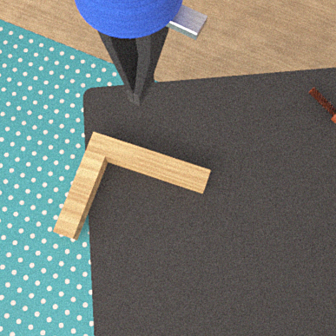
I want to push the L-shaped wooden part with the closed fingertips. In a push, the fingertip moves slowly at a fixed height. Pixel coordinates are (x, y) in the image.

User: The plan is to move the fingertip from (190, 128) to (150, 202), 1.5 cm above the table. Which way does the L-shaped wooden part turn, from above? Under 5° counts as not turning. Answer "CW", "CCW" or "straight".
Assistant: CW
